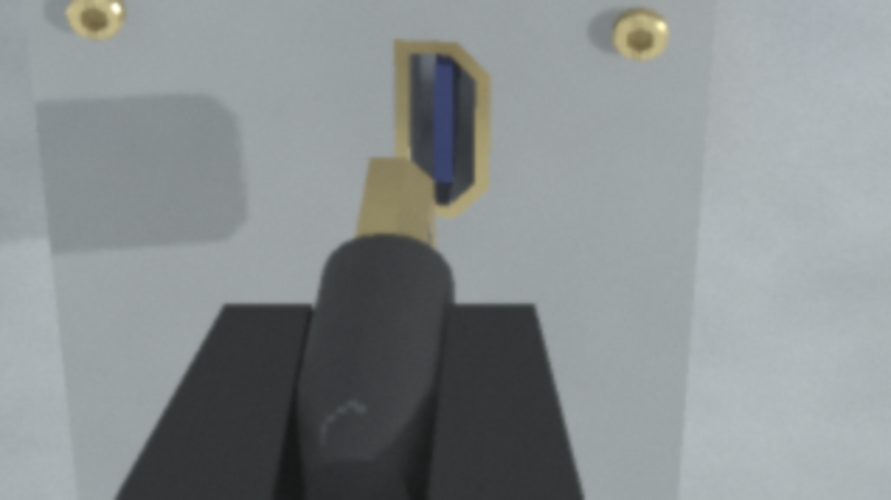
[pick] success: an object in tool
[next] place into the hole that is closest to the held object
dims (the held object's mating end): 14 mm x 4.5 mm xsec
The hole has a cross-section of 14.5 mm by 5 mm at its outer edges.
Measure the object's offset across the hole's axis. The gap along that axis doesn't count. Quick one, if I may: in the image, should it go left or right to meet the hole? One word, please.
right

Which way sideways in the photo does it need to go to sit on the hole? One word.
right

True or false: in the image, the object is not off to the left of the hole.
False

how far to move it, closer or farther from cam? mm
closer, 3 mm

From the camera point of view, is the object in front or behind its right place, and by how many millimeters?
Behind, 3 mm

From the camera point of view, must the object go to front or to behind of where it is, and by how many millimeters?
To front, 3 mm

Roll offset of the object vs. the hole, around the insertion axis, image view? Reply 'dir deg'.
ccw 2
